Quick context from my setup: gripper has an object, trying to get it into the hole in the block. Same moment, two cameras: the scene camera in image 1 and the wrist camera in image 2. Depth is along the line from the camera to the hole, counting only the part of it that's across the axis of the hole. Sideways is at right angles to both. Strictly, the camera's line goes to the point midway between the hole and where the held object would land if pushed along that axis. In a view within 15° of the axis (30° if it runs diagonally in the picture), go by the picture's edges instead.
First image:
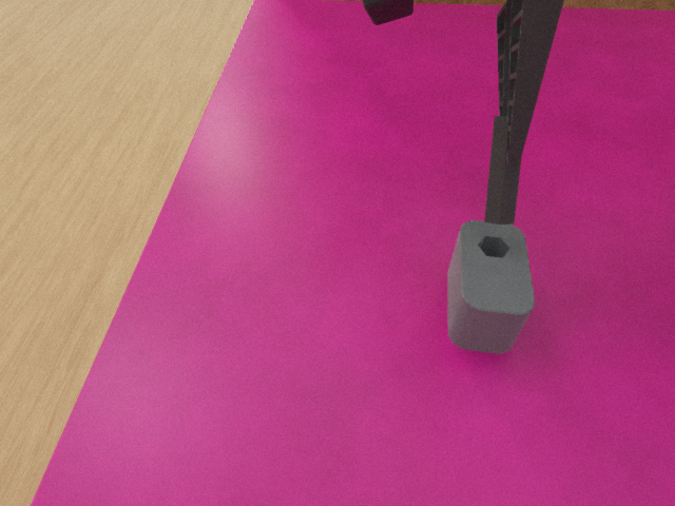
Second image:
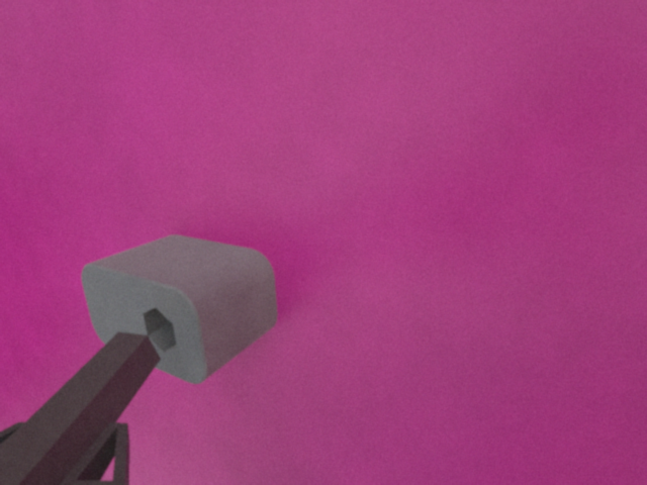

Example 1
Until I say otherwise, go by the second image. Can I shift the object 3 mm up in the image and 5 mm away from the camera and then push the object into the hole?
Not yet. Tilt the object's tail end 13° up in the image and 29° away from the camera, pivoting on its tip. Turn it 21° clockwise, as seen from its tail end. Then make that move, and guide it straight in.
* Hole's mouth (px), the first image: (493,246)
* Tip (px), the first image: (499,221)
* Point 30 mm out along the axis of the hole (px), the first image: (509,205)
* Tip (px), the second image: (132,355)
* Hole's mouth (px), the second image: (159,330)
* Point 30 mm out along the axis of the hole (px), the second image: (66,382)
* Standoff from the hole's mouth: 14 mm
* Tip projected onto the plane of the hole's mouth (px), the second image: (170,333)
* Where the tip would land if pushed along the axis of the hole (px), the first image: (492,239)
